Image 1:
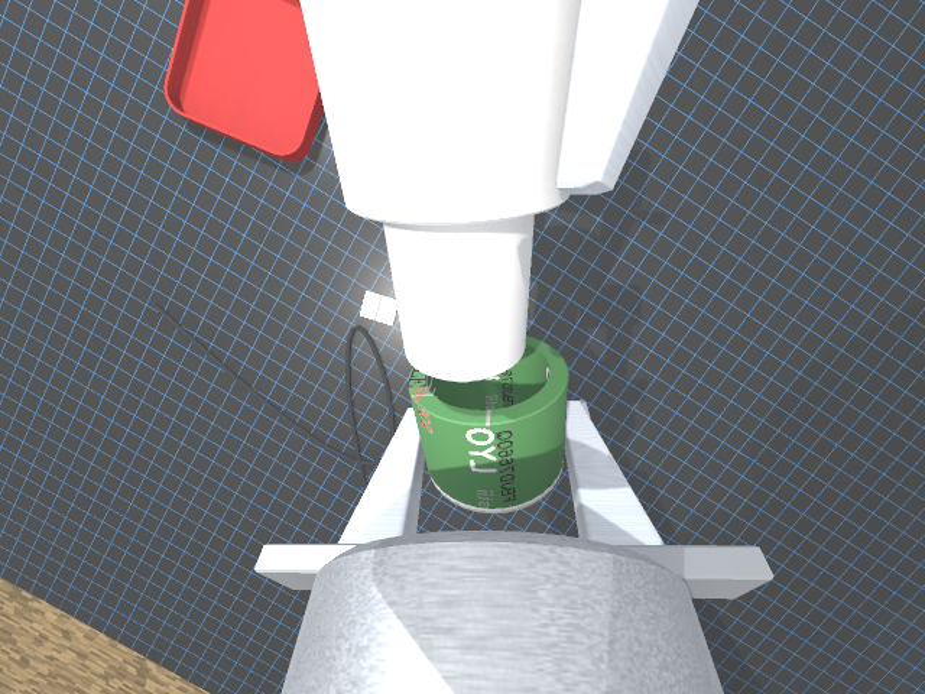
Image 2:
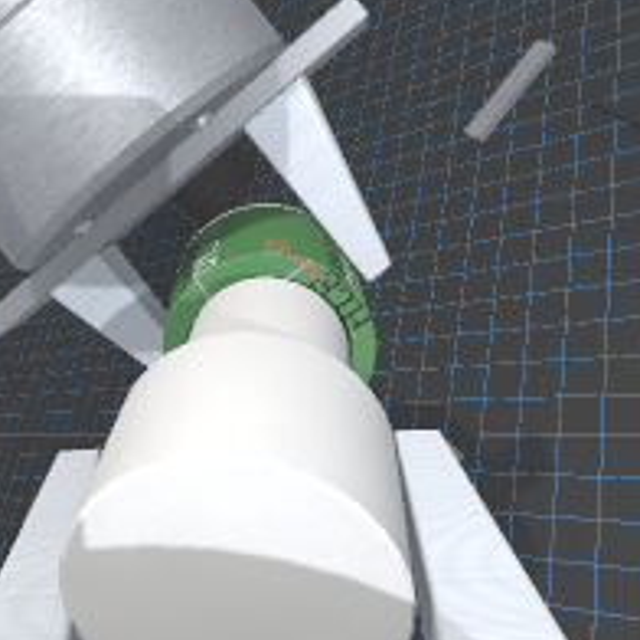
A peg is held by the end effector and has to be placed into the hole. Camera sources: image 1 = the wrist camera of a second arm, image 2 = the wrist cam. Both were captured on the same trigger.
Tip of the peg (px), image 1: (465, 349)
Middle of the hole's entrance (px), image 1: (486, 369)
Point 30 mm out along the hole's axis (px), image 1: (476, 259)
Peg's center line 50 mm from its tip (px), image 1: (452, 93)
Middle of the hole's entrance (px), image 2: (268, 354)
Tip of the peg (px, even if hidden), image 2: (268, 345)
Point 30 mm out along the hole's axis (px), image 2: (272, 439)
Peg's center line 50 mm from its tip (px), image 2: (242, 524)
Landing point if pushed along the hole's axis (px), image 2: (267, 322)
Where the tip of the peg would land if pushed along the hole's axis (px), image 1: (469, 382)

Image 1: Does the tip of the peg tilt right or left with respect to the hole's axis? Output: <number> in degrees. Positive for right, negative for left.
-4

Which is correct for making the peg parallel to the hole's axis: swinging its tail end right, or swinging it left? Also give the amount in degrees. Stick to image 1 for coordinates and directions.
Left, 4°

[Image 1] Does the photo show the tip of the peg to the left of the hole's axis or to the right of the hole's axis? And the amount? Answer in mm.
Left, 4.9 mm

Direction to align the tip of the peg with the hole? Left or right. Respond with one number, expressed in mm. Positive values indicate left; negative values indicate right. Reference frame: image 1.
-4.9

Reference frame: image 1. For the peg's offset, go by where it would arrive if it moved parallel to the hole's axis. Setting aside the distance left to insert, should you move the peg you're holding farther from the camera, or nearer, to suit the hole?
Farther

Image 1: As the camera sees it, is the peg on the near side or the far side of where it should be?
the near side

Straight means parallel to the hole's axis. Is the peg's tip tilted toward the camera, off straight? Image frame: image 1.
No.

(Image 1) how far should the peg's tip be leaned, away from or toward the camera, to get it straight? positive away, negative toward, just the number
-4°
